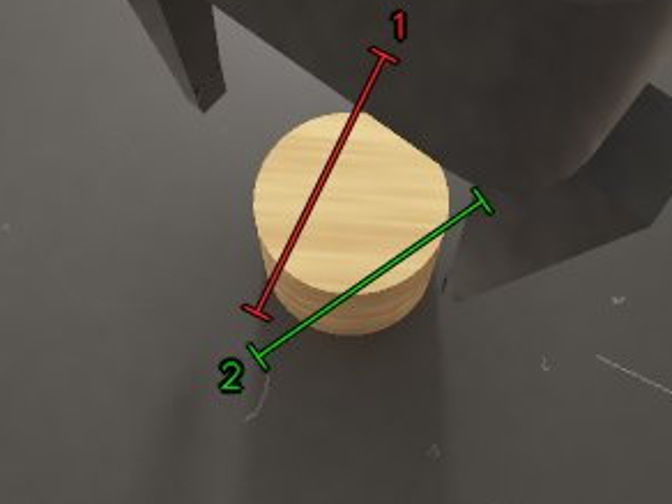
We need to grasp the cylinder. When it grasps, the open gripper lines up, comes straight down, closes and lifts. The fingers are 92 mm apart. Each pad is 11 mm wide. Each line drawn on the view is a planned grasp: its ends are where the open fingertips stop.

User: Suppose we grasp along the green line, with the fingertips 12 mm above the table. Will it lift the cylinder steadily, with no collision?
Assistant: Yes
